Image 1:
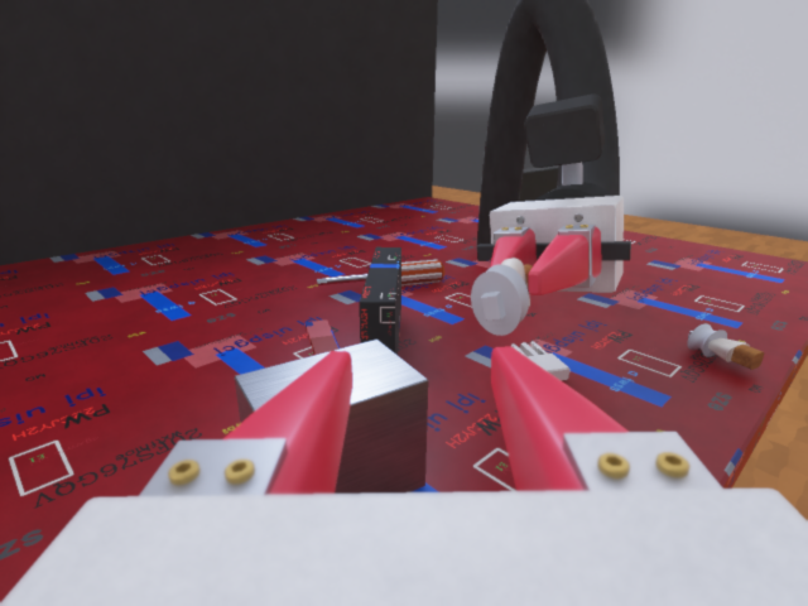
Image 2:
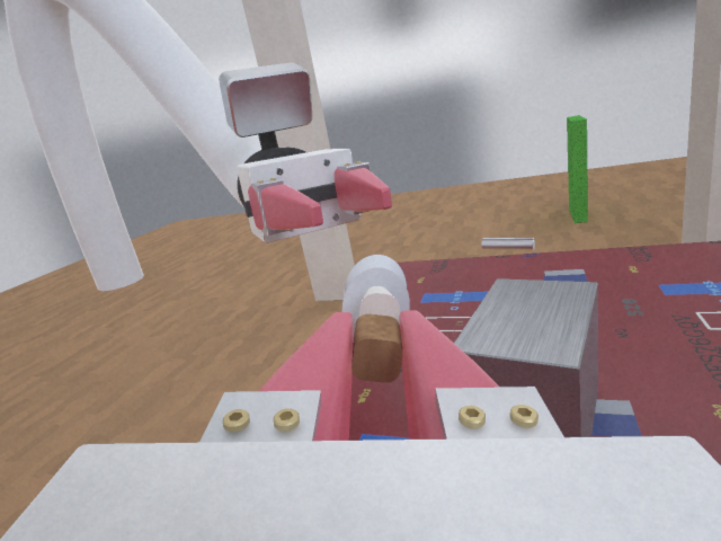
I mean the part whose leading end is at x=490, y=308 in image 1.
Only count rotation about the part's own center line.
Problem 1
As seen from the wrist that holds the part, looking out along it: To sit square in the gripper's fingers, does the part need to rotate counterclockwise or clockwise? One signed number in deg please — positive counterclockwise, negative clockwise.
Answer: 8
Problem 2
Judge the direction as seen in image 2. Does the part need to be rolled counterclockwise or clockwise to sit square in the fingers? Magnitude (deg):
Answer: counterclockwise, 8°
